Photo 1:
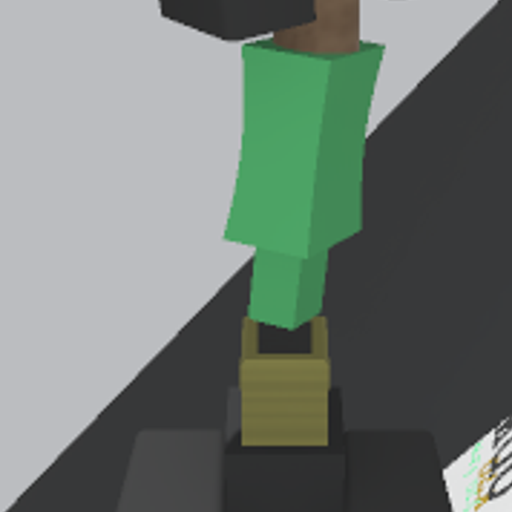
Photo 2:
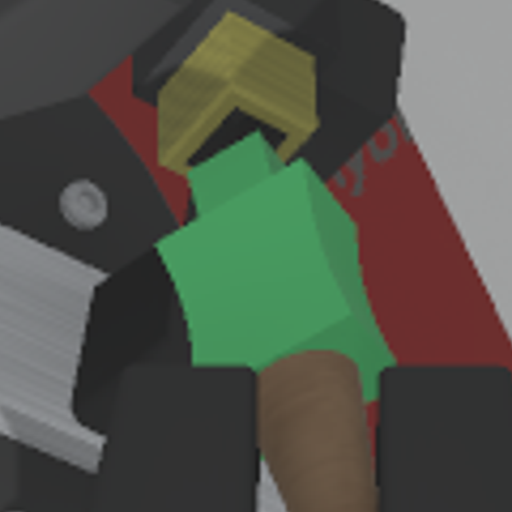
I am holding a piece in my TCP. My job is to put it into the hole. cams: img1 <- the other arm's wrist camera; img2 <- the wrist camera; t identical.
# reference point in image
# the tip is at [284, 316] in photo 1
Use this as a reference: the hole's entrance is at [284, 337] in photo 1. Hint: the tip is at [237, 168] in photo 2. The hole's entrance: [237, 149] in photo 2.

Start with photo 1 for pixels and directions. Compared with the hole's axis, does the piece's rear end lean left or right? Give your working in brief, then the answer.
Tip at [284, 316]
20 mm back along its center line: [310, 88]
If it were straight, that would be at [284, 96]
The difference has a component of 26.2 px right
At about 12.1 px/mm, that's 26.2 / 12.1 = 2.2 mm
Its rear end leans asin(2.2 / 20) = 6° that way, so its tip points left
Final answer: Right
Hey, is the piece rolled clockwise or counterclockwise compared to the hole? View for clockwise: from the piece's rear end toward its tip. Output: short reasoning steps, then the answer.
Across its tip, its midline runs from [262, 310] to [307, 321]
Matched to the hole, that would run from [260, 313] to [309, 318]
So it's rolled about 25° clockwise
Final answer: Clockwise
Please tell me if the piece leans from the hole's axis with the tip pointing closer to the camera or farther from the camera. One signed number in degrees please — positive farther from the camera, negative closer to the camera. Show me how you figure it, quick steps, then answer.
If it were straight, the piece would be seen about 64° from end-on
It's seen about 72° from end-on
Its rear end leans 72 - 64 = 8° farther from the camera, so its tip points closer to the camera
Final answer: -8
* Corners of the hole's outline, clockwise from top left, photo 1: [259, 321], [310, 321], [311, 353], [258, 353]
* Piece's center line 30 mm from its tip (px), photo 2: [321, 460]
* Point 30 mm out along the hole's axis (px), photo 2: [242, 457]
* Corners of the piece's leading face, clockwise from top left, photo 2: [186, 170], [257, 129], [287, 166], [217, 207]
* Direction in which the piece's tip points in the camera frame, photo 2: [-0.20, -0.69, 0.69]
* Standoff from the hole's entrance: 2.1 mm
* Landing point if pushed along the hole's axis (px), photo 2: [237, 149]
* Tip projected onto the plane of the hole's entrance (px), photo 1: [284, 337]
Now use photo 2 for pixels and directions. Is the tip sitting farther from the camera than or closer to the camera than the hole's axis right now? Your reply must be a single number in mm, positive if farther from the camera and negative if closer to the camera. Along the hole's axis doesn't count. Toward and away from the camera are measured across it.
0.0
